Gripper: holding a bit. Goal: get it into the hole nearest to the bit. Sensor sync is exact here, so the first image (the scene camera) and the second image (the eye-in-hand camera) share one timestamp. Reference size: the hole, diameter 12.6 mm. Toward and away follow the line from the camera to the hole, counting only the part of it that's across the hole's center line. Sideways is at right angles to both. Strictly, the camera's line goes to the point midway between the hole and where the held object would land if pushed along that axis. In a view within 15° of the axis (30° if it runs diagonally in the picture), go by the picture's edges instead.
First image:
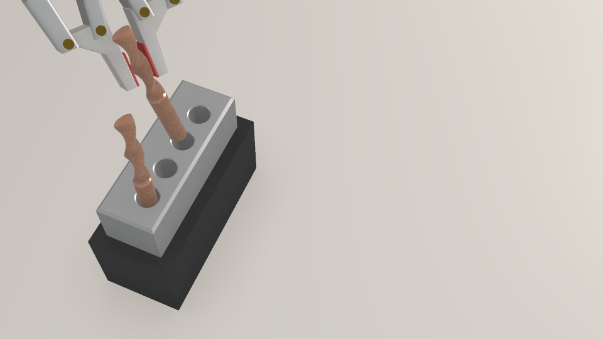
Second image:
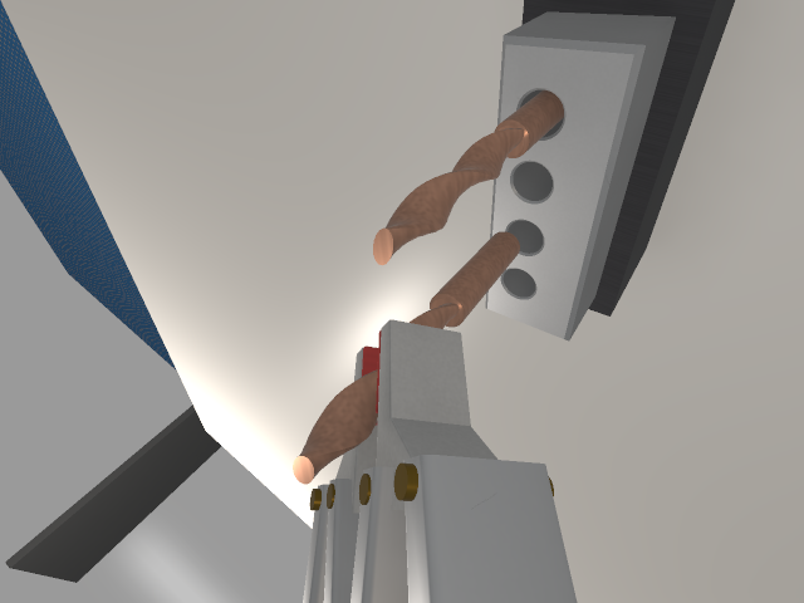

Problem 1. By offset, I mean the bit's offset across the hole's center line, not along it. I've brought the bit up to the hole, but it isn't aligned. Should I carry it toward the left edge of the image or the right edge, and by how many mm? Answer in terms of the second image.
The right edge, 3.0 mm
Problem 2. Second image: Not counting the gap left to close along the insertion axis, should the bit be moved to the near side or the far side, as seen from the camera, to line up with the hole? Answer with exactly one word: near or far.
far
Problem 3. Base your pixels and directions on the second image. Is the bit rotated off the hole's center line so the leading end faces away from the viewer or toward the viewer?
Away
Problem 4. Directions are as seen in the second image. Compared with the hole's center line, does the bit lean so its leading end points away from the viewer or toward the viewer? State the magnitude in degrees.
Away, 10°
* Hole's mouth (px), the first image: (182, 140)
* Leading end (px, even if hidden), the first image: (178, 134)
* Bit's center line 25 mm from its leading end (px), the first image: (165, 111)
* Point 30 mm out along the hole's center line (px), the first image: (176, 108)
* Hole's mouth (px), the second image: (524, 238)
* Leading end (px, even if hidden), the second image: (506, 244)
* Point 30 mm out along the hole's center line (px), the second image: (480, 289)
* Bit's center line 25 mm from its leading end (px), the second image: (472, 281)
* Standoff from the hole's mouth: 11.7 mm
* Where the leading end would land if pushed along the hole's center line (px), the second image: (522, 226)
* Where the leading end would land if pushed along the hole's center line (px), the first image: (181, 146)
